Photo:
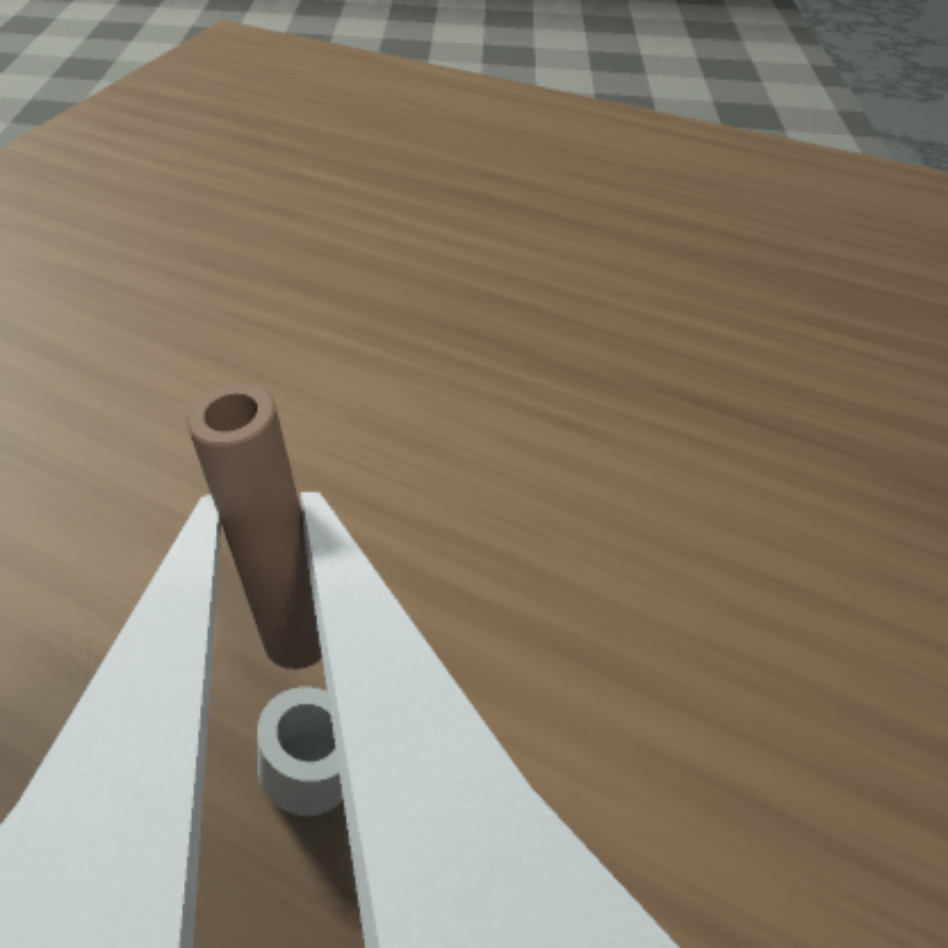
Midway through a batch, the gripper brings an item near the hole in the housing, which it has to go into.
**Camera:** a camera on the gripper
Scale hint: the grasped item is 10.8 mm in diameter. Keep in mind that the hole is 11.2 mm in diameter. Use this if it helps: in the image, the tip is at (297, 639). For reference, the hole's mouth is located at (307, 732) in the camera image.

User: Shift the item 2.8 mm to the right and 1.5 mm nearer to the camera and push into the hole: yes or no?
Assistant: No. Swing the item's tail end 11° to the right, pivoting on its tip. Then make that move, and slide it straight in.
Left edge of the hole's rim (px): (276, 729)
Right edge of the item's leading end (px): (331, 638)
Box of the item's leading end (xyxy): [263, 610, 331, 669]
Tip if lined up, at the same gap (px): (314, 648)
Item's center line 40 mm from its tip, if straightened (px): (306, 462)
